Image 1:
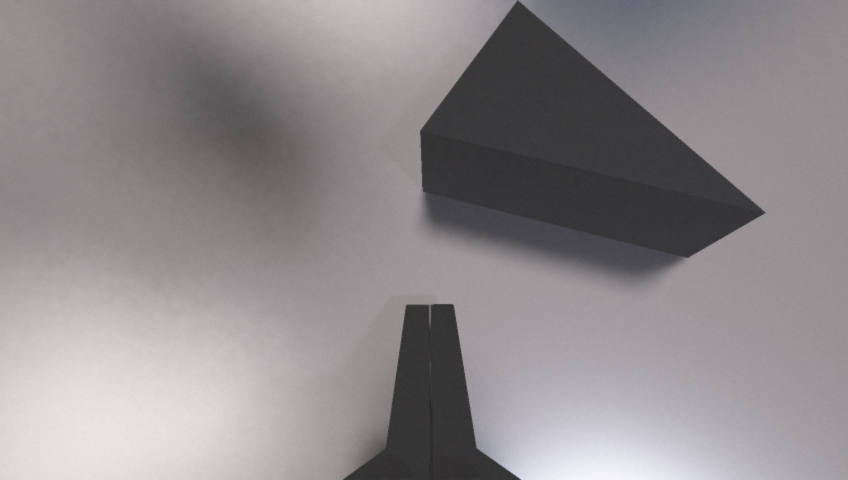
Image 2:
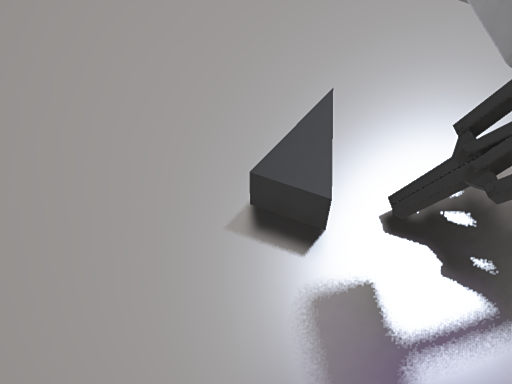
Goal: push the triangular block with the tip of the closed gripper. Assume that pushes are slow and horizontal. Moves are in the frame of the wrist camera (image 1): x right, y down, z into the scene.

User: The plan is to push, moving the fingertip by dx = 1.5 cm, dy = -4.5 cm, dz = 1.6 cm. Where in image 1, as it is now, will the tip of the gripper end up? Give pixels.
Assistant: (479, 157)

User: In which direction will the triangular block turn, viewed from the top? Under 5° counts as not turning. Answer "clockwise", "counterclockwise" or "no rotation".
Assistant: clockwise

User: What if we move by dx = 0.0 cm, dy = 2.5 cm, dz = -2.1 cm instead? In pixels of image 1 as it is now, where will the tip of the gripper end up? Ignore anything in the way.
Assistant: (431, 453)

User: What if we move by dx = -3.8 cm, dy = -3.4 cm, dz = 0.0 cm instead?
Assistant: (282, 188)
